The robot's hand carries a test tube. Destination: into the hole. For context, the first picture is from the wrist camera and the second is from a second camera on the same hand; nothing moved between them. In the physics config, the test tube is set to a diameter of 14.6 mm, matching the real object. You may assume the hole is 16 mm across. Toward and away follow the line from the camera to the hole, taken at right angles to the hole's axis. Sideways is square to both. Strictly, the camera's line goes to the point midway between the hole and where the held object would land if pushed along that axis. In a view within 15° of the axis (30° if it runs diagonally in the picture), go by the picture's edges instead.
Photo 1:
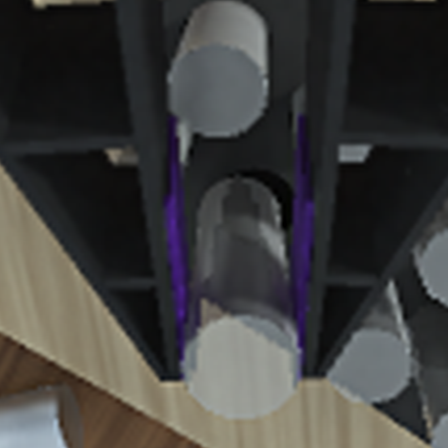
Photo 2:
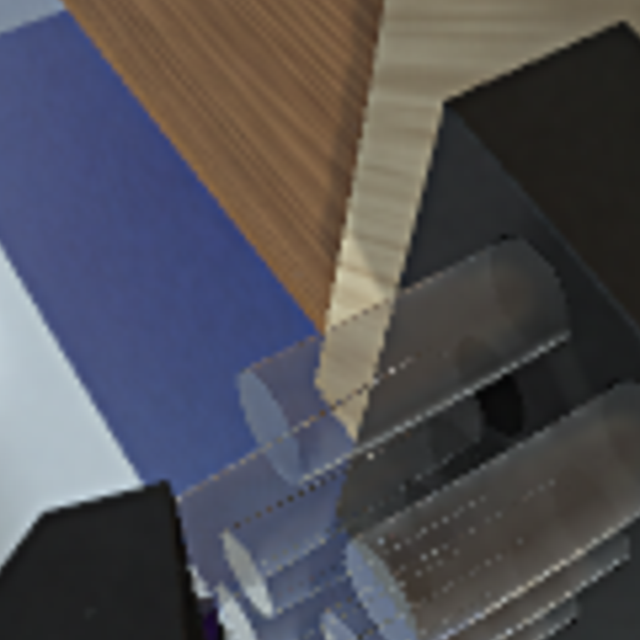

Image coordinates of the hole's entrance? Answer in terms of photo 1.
[255, 206]

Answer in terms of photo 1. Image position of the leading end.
[239, 212]

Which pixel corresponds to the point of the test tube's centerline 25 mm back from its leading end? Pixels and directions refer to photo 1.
[239, 255]

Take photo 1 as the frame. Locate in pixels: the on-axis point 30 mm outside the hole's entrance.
[254, 270]

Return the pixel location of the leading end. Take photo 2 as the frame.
[452, 393]

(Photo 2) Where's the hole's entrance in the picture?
[489, 386]

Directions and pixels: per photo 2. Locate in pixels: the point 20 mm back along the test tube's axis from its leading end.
[337, 467]

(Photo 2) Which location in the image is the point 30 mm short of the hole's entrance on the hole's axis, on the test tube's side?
[309, 483]

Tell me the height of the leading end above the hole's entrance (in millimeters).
7

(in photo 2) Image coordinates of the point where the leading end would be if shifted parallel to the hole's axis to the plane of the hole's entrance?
[492, 371]

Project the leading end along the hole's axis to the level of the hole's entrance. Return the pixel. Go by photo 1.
[239, 199]

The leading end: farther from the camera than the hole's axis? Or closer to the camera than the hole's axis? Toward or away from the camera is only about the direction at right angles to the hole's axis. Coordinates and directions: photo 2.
closer

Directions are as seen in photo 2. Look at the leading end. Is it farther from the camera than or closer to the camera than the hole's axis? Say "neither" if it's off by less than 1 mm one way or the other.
closer

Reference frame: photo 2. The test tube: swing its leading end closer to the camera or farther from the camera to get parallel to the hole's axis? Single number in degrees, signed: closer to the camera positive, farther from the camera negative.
3

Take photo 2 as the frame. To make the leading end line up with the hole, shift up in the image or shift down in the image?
down

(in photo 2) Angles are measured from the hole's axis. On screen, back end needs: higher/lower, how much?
Higher, 4°

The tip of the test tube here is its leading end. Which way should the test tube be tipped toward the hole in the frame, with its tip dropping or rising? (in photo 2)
dropping
